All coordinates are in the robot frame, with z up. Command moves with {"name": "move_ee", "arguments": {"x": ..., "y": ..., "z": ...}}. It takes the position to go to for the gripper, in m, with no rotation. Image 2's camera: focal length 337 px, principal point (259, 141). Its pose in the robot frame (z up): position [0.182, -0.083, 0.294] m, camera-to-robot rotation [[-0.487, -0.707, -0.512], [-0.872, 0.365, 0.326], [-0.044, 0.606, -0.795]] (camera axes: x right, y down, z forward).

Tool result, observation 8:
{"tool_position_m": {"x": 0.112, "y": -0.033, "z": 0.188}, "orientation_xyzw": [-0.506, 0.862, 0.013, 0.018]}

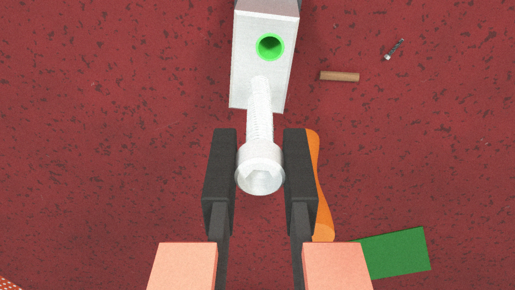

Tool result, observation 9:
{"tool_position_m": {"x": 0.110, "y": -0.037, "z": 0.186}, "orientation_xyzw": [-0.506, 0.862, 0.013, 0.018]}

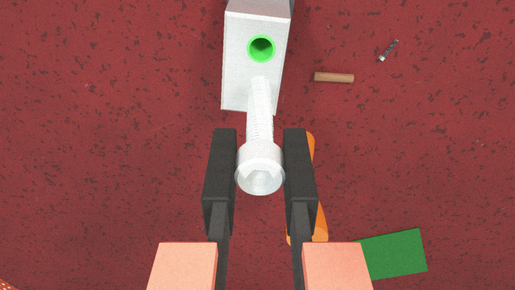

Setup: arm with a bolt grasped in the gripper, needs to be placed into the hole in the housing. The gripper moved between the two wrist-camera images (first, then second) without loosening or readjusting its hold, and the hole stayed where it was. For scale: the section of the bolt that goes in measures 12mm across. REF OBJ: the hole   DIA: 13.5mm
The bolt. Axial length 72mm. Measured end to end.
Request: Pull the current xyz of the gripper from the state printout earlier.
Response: {"x": 0.110, "y": -0.037, "z": 0.186}
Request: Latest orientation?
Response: [-0.506, 0.862, 0.013, 0.018]
